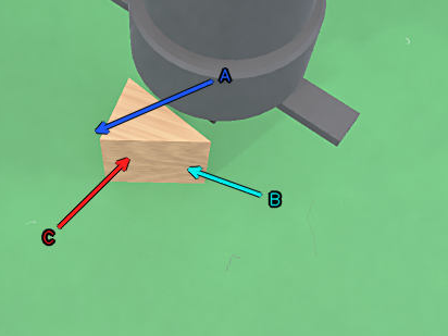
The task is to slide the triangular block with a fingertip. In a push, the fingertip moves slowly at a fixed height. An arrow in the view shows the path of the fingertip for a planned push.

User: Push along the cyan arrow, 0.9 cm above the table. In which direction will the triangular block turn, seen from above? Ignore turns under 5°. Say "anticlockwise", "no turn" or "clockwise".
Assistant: no turn
